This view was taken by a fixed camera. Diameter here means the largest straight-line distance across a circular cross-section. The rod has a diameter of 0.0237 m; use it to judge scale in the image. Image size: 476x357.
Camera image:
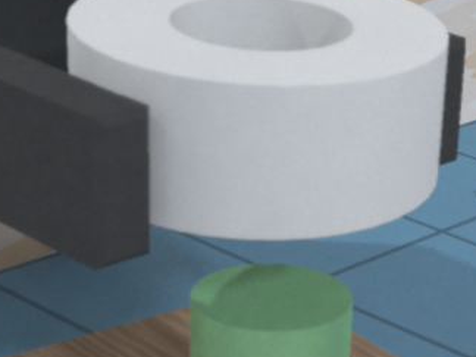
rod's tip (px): (272, 295)
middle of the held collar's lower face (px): (259, 165)
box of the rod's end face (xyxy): [190, 263, 352, 331]
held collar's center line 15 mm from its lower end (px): (261, 64)
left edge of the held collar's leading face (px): (74, 157)
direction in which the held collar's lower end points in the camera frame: [-0.10, 0.89, 0.44]
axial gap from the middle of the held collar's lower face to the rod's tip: 20.5 mm
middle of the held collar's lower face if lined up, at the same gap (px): (275, 165)
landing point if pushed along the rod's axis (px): (255, 295)
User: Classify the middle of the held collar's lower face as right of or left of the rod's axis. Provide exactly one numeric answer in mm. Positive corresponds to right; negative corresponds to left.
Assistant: -2.4
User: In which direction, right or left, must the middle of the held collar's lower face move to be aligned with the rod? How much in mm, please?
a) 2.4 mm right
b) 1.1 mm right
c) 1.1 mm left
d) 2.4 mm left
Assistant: a
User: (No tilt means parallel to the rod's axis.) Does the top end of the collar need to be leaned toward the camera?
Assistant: No
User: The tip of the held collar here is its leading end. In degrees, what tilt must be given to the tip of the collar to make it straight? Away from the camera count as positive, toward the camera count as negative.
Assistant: -2°
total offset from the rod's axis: 2.4 mm
